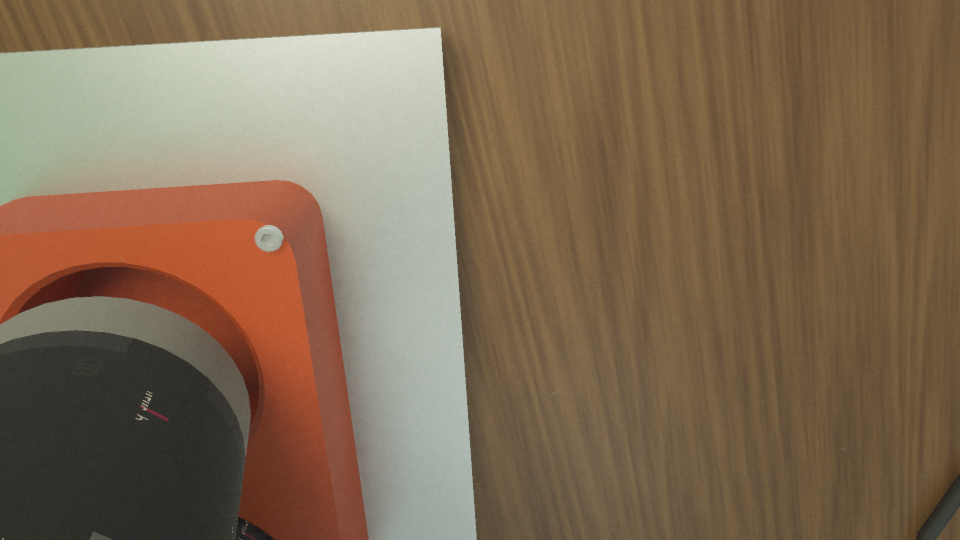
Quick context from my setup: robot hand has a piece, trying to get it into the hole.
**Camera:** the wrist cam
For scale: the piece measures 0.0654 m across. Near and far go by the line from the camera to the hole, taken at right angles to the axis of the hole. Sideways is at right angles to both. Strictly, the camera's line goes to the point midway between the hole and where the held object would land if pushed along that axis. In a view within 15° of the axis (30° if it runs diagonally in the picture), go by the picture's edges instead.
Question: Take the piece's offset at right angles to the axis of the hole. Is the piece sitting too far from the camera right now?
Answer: No
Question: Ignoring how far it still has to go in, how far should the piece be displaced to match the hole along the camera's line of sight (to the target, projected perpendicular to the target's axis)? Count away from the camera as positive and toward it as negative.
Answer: +3.1 mm
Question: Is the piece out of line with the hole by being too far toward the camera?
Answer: Yes
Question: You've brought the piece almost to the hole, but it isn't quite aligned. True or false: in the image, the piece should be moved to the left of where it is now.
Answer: True
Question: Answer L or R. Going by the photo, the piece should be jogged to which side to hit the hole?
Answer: L
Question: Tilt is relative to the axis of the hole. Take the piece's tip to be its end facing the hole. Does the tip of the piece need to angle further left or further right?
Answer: Further right
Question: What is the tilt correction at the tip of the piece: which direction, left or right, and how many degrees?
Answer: Right, 8.2°
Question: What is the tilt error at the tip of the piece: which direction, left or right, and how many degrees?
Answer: Left, 8.2°
